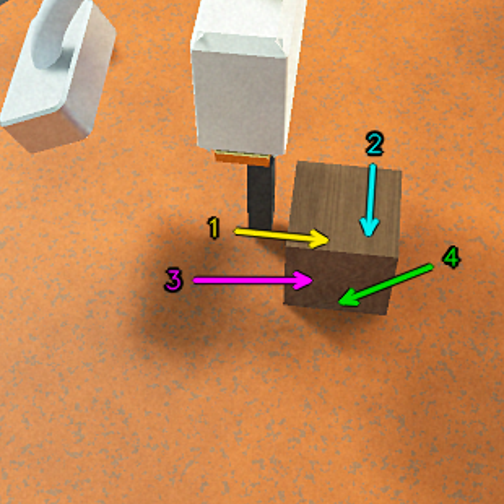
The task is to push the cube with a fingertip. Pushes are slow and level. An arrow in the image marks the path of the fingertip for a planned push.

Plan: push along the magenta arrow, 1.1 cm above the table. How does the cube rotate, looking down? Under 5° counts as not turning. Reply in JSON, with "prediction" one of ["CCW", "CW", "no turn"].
{"prediction": "CCW"}
